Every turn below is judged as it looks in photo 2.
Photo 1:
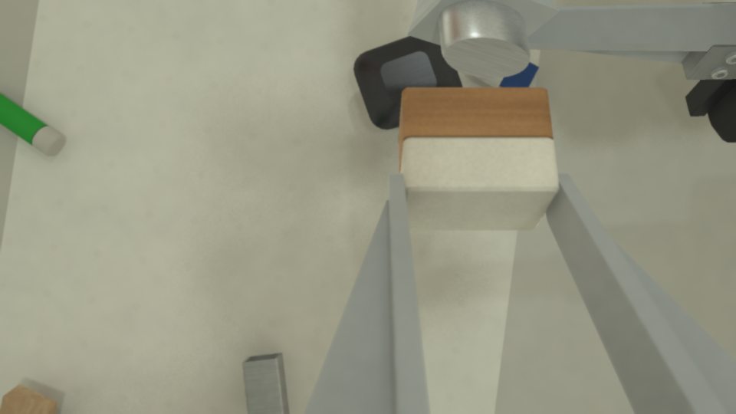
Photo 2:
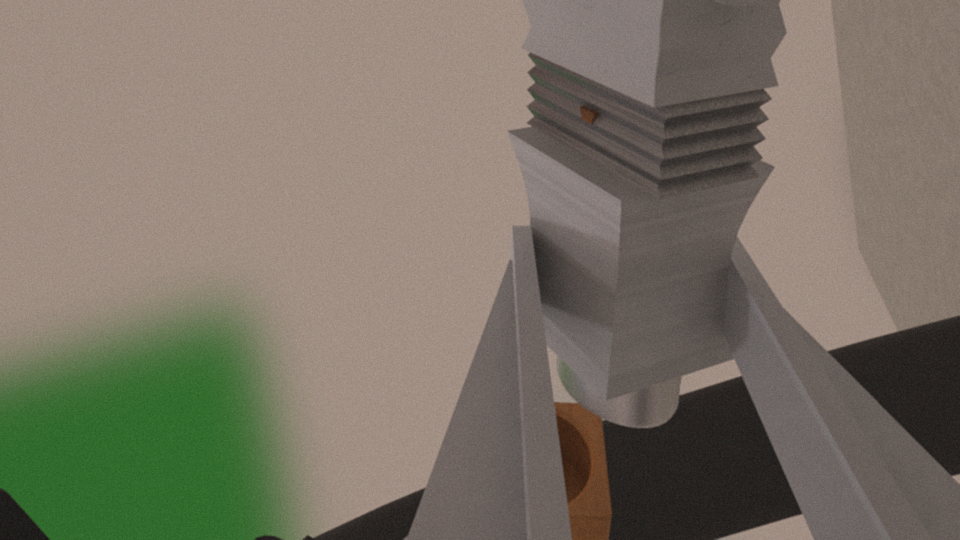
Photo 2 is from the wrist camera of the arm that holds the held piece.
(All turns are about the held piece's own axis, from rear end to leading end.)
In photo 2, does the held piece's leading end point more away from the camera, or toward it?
away
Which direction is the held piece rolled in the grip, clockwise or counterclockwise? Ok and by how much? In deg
counterclockwise, 26.8°
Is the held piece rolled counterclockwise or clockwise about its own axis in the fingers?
counterclockwise
